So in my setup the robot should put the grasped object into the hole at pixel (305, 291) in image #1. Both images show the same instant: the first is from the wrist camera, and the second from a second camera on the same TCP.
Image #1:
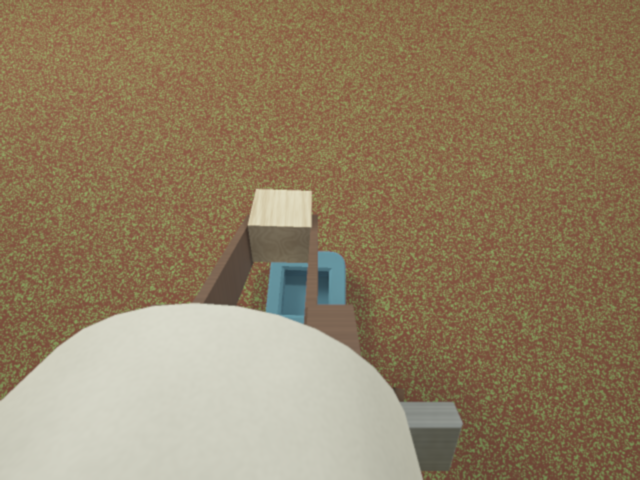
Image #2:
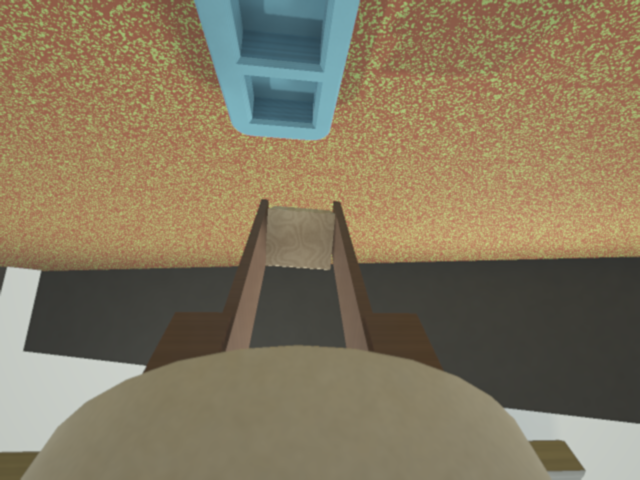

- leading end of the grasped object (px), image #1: x=283, y=243
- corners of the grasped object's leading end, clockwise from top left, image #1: x=259, y=225, x=310, y=226, x=309, y=263, x=252, y=262
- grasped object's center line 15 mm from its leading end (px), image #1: x=282, y=223
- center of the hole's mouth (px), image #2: x=281, y=105
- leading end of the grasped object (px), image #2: x=302, y=209
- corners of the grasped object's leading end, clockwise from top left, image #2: x=268, y=208, x=274, y=205, x=330, y=210, x=335, y=214
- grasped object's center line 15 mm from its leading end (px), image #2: x=300, y=238
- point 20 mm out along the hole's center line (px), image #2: x=279, y=141
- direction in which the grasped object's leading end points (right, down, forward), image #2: [0.08, -0.99, -0.15]
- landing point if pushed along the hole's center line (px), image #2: x=306, y=124
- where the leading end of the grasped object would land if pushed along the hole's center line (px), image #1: x=288, y=271

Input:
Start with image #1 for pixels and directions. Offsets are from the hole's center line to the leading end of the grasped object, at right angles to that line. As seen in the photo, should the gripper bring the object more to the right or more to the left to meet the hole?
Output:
It should bring it more to the right.

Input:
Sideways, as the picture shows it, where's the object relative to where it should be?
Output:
Too far left

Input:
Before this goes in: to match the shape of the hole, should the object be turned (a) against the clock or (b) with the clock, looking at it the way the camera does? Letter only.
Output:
b

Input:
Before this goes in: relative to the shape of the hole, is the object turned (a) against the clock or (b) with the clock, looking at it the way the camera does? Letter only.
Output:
a

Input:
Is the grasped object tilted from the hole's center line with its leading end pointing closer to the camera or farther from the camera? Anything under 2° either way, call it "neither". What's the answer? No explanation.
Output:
closer

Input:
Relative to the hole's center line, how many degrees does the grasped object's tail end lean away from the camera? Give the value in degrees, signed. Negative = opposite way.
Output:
21

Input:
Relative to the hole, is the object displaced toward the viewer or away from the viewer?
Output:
Away from the viewer

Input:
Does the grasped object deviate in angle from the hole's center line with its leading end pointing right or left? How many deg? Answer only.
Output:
5° left

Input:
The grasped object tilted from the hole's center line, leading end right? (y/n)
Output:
no
